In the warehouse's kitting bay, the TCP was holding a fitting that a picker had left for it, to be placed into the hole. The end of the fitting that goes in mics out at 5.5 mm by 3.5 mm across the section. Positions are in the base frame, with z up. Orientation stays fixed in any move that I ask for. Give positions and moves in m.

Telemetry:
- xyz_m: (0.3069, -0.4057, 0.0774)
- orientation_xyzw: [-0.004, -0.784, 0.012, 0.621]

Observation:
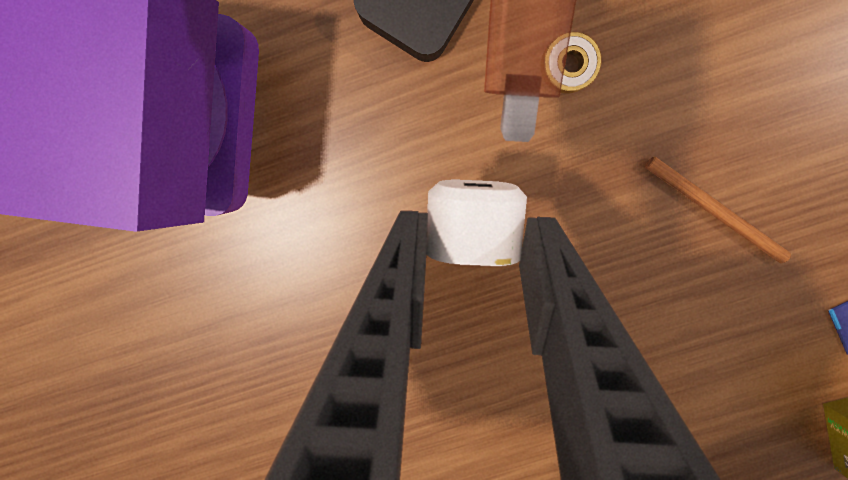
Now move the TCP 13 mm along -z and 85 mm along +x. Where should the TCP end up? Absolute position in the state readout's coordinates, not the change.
(0.3919, -0.4057, 0.0644)
